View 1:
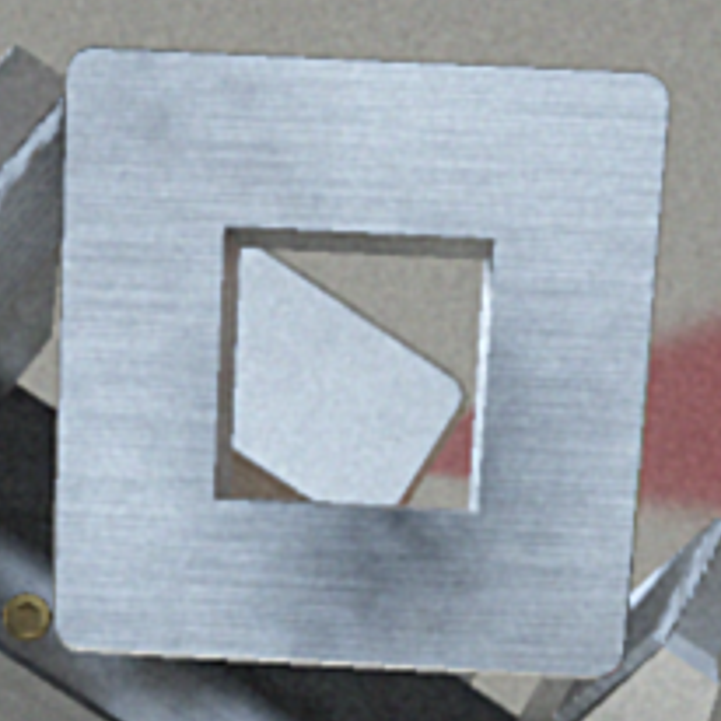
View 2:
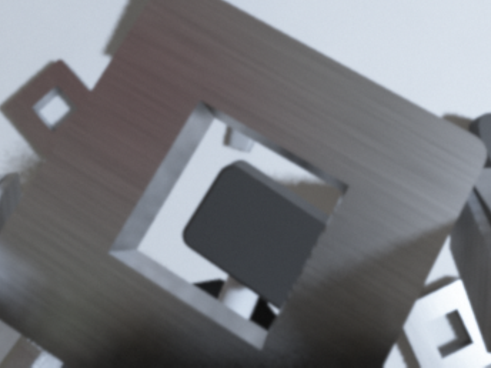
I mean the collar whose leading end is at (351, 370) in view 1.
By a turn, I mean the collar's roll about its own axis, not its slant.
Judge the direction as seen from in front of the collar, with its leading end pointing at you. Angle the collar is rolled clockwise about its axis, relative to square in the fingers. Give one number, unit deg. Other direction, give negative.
-30
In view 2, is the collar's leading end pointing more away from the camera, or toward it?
away
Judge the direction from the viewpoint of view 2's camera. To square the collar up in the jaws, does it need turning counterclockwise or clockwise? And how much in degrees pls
counterclockwise, 30 deg
